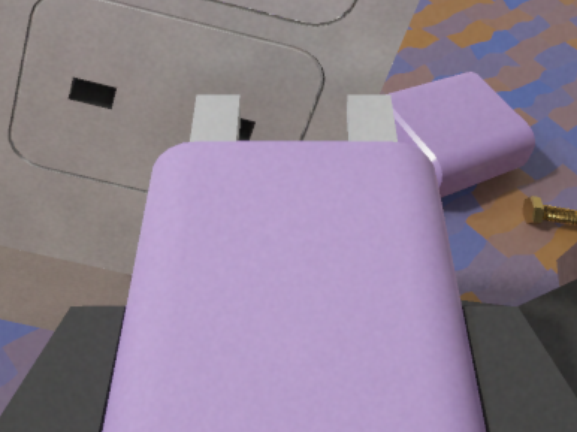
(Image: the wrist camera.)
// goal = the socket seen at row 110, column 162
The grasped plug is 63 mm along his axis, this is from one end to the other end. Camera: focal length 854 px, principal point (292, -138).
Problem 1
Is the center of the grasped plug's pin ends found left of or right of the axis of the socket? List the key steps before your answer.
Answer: Tip at (293, 102), socket at (162, 110)
Gap along the axis ≈ 3.5 mm
Pushed straight in, it lands at (294, 87)
Its miss has a component of 127.1 px right
Scale that way ≈ 6.55 px/mm
Offset = 127.1 / 6.55 = 19.4 mm
=> right
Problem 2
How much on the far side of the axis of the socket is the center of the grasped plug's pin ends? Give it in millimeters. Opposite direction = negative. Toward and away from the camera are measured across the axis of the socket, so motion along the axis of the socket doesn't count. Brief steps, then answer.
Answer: Tip at (293, 102), socket at (162, 110)
Gap along the axis ≈ 3.5 mm
Pushed straight in, it lands at (294, 87)
Its miss has a component of 41.7 px closer to the camera
Scale that way ≈ 5.08 px/mm
Offset = 41.7 / 5.08 = 8.2 mm
=> -8.2
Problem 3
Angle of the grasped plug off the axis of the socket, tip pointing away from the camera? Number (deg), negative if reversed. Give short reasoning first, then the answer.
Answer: Tip at (293, 102)
30 mm back along its center line: (293, 283)
If it were straight, that would be at (284, 281)
The difference has a component of 1.4 px farther from the camera
At about 5.96 px/mm, that's 1.4 / 5.96 = 0.2 mm
Its rear end leans asin(0.2 / 30) = 0° that way
=> 0
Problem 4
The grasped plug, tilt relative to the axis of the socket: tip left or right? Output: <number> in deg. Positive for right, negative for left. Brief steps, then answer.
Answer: Tip at (293, 102)
30 mm back along its center line: (293, 283)
If it were straight, that would be at (284, 281)
The difference has a component of 9.5 px right
At about 8.6 px/mm, that's 9.5 / 8.6 = 1.1 mm
Its rear end leans asin(1.1 / 30) = 2° that way, so its tip points left
=> -2
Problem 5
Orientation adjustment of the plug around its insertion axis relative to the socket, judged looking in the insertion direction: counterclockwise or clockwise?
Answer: clockwise
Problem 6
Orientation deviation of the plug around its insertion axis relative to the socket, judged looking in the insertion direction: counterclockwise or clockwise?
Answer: counterclockwise
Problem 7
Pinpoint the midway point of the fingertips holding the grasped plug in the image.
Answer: (294, 324)
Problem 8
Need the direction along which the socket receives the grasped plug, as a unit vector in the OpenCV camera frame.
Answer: [0.04, -0.43, 0.90]
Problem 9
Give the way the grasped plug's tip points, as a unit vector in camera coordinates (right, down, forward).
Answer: [0.00, -0.45, 0.89]
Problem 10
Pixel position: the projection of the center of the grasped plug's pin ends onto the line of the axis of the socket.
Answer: (158, 126)
